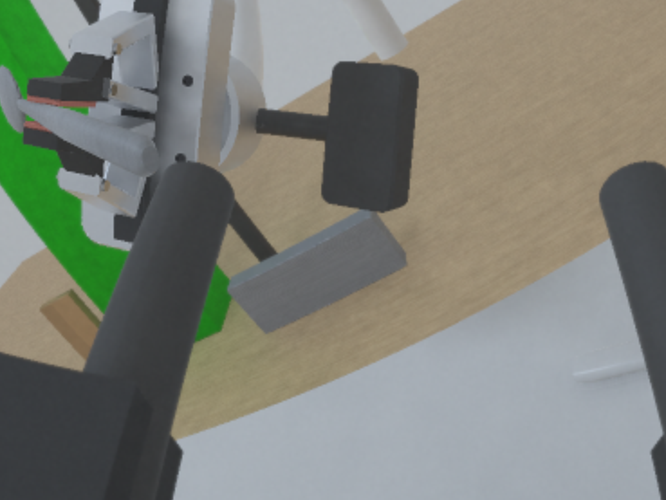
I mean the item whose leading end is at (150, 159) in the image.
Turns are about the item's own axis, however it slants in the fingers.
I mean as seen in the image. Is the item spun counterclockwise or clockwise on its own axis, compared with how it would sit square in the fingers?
counterclockwise
